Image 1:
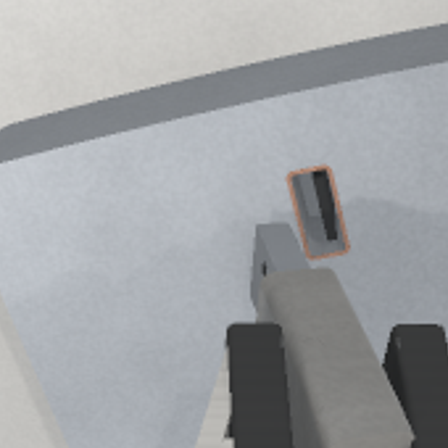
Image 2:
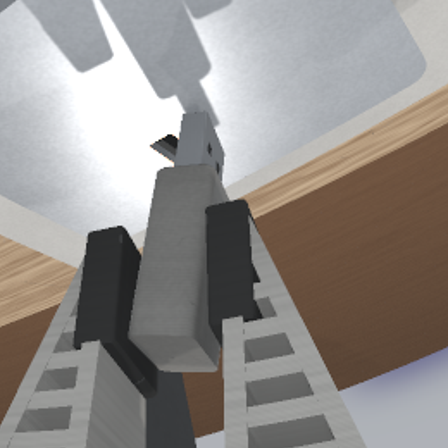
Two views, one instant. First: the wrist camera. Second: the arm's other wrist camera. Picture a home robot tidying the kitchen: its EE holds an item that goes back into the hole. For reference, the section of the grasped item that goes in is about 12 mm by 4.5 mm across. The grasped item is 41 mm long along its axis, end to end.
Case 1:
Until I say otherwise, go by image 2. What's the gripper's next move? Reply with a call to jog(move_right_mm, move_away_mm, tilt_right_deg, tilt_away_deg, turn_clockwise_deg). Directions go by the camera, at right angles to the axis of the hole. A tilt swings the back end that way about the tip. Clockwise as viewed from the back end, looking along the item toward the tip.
jog(-5.2, 7.1, 17, 4, -18)
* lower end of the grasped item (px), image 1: (268, 259)
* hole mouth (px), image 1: (318, 213)
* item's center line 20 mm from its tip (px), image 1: (310, 356)
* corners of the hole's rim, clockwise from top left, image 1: (289, 175), (327, 168), (346, 250), (310, 257)
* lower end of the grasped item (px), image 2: (204, 133)
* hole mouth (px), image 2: (178, 153)
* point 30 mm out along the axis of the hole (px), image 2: (212, 300)
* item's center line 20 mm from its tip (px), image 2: (191, 232)
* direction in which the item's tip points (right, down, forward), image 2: [0.13, -0.72, 0.68]
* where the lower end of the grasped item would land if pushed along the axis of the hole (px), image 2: (201, 123)
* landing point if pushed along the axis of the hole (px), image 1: (268, 251)
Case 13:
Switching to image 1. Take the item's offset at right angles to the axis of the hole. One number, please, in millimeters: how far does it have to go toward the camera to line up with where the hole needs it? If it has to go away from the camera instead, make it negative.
+5.7 mm
